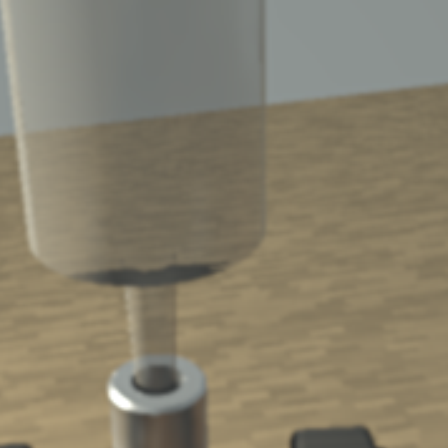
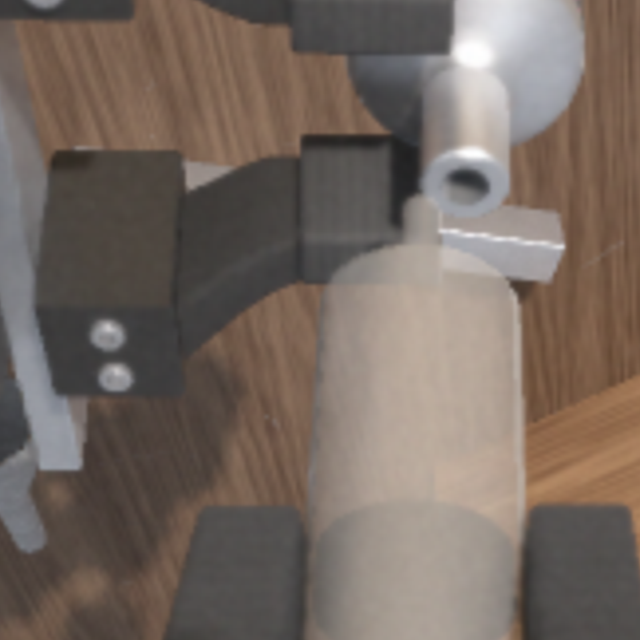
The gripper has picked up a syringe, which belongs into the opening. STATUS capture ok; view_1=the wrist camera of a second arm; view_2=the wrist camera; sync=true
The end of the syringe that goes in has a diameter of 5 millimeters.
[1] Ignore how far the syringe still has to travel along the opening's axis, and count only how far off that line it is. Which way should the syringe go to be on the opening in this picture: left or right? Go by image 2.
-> right

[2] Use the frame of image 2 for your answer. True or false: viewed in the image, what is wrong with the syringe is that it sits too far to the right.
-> False
